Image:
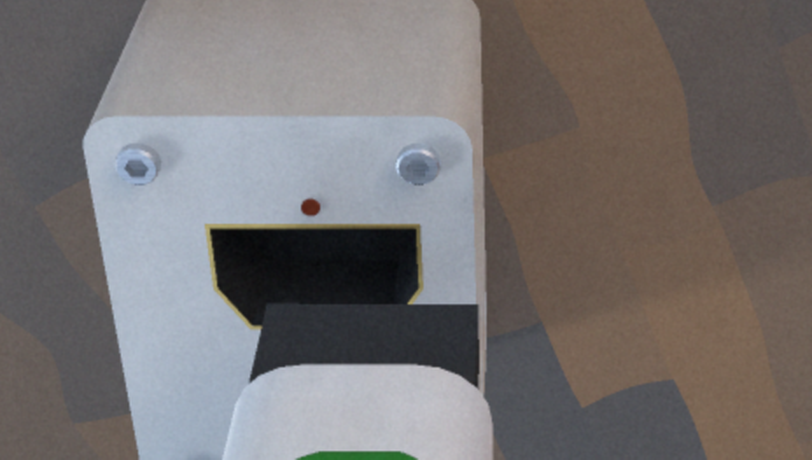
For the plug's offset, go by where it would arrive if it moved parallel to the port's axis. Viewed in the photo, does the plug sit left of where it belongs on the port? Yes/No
No

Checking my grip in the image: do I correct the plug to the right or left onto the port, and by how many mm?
Left, 7 mm

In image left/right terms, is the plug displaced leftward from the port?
No
